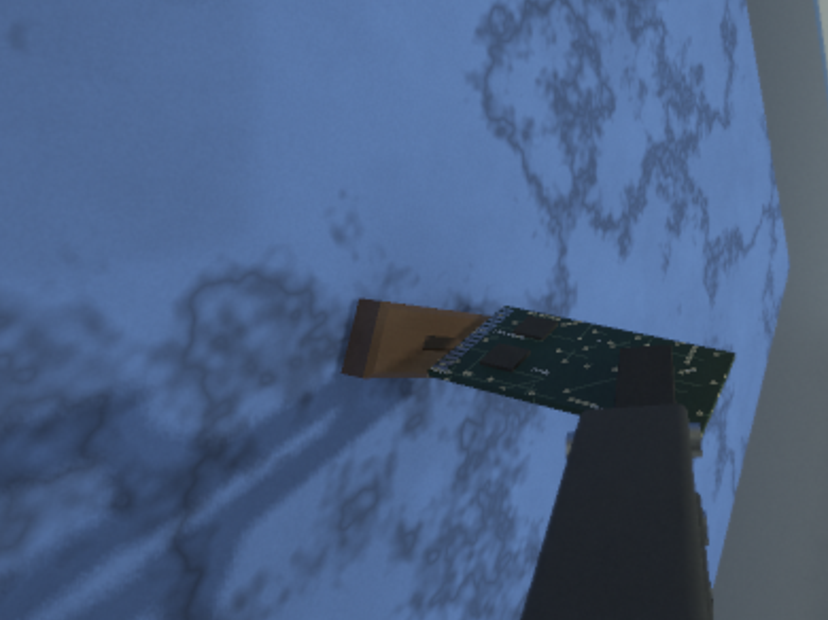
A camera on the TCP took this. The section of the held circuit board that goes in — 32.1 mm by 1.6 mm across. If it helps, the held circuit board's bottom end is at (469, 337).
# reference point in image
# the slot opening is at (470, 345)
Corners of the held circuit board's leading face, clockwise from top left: (426, 369), (504, 305), (504, 310), (427, 376)

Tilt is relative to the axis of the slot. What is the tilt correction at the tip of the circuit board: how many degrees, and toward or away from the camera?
6.4° away from the camera

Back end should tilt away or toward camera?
toward

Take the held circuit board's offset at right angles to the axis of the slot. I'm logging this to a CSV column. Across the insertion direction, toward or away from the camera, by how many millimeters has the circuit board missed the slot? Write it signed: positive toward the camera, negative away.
4.6

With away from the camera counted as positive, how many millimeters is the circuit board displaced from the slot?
-4.6 mm
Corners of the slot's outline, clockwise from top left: (425, 335), (509, 341), (507, 354), (422, 350)
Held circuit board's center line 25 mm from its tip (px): (559, 358)
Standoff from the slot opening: 2.6 mm
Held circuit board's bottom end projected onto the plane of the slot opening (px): (460, 336)
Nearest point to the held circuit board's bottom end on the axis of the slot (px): (478, 347)

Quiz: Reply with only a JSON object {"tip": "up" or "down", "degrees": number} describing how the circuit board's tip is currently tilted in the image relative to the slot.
{"tip": "up", "degrees": 2.7}

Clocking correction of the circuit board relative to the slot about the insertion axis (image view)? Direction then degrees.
CW 31.4 deg

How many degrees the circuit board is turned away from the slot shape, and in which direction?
31.4° counterclockwise
